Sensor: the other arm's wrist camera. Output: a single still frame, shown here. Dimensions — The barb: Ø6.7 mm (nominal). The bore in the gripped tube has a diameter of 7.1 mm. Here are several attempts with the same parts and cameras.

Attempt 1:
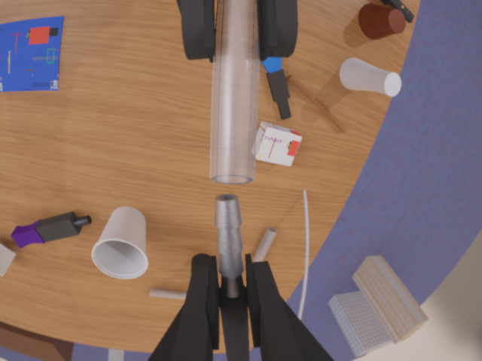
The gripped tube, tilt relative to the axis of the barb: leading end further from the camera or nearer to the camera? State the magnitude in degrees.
nearer, 3.2 degrees
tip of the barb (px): [226, 197]
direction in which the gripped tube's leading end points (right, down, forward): [-0.04, 0.97, 0.23]

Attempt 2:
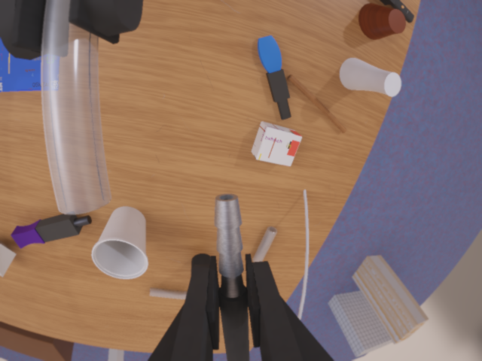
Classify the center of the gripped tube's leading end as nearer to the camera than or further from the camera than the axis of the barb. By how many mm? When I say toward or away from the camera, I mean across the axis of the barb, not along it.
nearer, 10.4 mm
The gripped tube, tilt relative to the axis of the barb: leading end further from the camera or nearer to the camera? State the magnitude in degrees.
nearer, 1.3 degrees
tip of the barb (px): [226, 197]
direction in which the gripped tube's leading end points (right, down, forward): [0.04, 0.96, 0.27]
